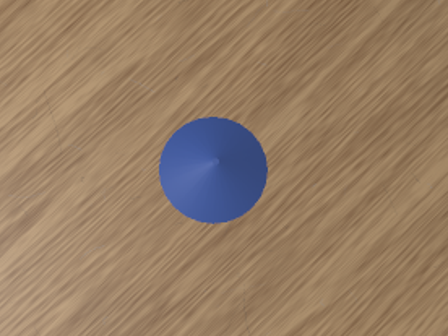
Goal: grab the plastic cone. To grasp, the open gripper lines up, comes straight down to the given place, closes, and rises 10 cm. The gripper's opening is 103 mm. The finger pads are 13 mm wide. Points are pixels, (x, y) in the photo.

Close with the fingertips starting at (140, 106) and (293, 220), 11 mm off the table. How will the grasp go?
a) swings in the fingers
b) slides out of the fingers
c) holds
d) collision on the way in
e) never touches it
b
